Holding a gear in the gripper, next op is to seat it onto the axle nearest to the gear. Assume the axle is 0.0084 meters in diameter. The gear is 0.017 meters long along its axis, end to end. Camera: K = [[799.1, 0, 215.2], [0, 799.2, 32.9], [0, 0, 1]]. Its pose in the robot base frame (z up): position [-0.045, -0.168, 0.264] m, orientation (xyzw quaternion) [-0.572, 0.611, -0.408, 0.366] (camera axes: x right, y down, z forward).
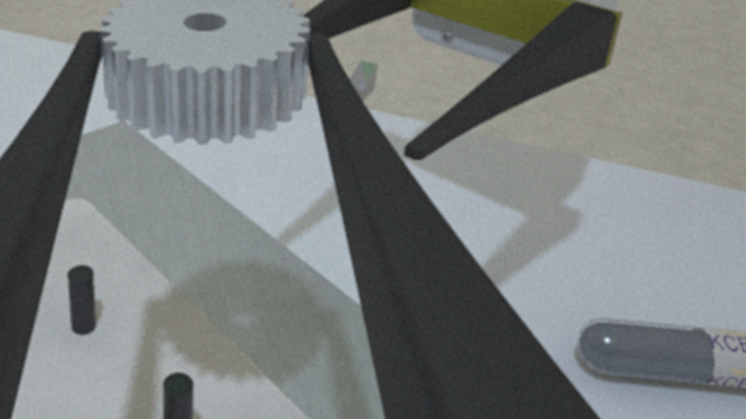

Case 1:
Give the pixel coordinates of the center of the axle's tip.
(178, 384)
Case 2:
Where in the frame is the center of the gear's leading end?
(205, 88)
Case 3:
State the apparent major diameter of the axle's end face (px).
31
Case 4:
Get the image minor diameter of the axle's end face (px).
25
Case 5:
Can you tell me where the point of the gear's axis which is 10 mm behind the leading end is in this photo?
(205, 50)
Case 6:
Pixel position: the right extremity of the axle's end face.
(193, 384)
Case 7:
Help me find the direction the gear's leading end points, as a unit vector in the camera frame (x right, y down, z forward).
[0.01, 0.90, 0.44]
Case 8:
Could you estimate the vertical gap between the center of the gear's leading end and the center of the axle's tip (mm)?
85.9
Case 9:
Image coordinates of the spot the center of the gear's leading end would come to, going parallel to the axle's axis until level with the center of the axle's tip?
(201, 365)
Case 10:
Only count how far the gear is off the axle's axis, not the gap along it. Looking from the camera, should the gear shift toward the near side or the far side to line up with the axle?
Near side
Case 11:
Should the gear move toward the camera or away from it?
toward
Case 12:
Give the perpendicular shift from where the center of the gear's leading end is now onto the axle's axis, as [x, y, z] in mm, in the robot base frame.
[-6.2, 6.6, 0.0]
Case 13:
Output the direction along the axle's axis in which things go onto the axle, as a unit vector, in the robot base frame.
[0.00, 0.00, -1.00]
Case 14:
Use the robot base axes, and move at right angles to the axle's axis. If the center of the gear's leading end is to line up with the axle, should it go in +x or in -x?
-x
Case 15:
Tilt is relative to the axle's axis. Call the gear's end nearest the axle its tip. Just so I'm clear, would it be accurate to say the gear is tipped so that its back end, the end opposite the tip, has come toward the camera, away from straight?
Yes
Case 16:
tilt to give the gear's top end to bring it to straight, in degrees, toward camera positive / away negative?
-2°
